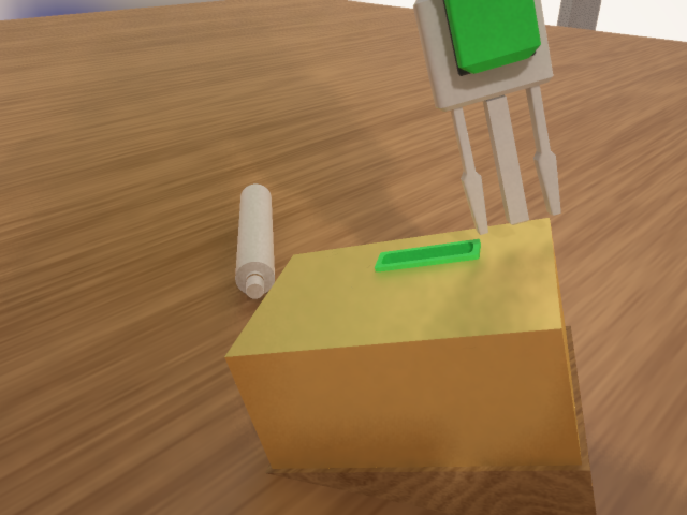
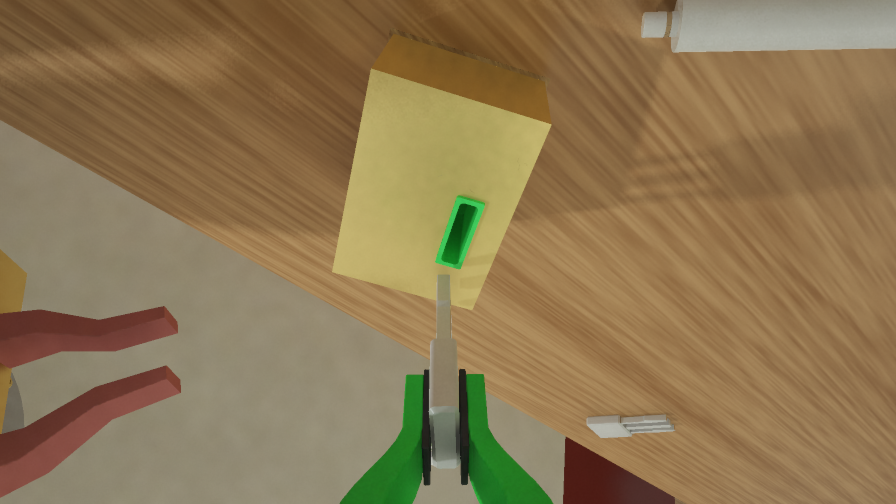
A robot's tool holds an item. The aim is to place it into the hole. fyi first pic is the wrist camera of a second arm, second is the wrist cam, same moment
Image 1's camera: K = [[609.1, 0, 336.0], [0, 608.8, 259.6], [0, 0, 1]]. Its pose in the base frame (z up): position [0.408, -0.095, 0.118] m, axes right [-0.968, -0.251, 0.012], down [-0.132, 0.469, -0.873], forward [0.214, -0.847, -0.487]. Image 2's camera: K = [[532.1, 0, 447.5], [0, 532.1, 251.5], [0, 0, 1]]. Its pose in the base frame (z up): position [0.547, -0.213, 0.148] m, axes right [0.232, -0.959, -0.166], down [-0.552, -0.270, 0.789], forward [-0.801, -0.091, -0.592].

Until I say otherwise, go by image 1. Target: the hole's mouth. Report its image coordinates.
(426, 253)
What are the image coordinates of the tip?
(517, 221)
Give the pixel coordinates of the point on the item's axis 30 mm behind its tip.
(493, 95)
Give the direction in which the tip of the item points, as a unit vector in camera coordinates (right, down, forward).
[0.27, 0.91, 0.31]
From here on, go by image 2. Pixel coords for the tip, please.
(444, 297)
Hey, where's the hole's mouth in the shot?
(458, 235)
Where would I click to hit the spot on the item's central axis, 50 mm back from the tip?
(445, 428)
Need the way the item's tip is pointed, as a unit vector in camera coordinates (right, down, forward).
[-0.01, -0.60, 0.80]
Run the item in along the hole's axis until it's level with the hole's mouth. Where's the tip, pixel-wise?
(445, 289)
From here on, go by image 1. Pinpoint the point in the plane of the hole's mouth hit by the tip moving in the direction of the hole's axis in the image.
(520, 237)
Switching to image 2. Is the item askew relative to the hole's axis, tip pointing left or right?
left
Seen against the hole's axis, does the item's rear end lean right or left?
right
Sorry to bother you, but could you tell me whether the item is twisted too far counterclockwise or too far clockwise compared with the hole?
Counterclockwise
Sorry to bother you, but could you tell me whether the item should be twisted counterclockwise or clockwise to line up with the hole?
Clockwise
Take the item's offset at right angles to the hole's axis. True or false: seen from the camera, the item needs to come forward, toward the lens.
True
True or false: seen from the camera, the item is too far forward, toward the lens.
False
